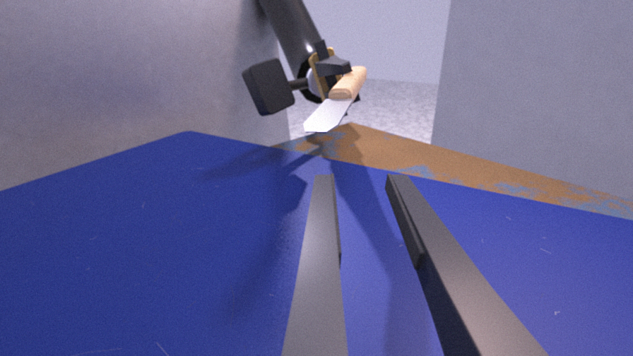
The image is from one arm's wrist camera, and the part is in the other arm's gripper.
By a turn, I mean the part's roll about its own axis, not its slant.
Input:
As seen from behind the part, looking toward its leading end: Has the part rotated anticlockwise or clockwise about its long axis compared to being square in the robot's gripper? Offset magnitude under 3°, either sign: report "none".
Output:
Anticlockwise
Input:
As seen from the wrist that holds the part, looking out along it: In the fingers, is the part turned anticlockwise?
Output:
Yes
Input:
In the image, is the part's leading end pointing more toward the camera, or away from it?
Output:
Toward
